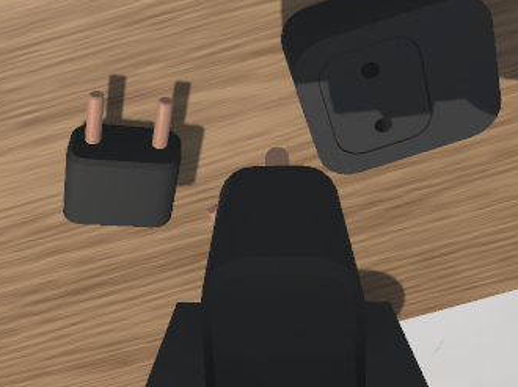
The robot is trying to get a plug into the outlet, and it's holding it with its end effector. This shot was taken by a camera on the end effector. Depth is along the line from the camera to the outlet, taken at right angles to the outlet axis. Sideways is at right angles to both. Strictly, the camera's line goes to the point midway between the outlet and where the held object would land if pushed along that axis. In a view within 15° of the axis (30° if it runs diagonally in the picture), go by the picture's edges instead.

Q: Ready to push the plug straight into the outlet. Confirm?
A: Not yet. Swing the plug's rear end 2° right and 18° away from the camera, pivoting on its tip. Roll it 16° counterclockwise, as seen from its rear end. Shift the plug 29 mm right and 19 mm away from the camera. Then guide it straight in.
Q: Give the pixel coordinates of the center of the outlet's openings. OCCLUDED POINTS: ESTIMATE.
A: [377, 98]
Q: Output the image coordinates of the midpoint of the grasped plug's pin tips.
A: [278, 204]
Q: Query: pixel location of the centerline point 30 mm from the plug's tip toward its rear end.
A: [282, 324]
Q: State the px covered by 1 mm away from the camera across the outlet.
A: 2.9
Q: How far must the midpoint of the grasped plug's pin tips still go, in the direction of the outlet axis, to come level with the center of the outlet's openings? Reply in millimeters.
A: 40 mm
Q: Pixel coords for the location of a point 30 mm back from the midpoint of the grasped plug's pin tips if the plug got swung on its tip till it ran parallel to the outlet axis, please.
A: [315, 371]
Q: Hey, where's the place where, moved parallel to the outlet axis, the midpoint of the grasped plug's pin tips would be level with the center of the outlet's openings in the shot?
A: [252, 85]
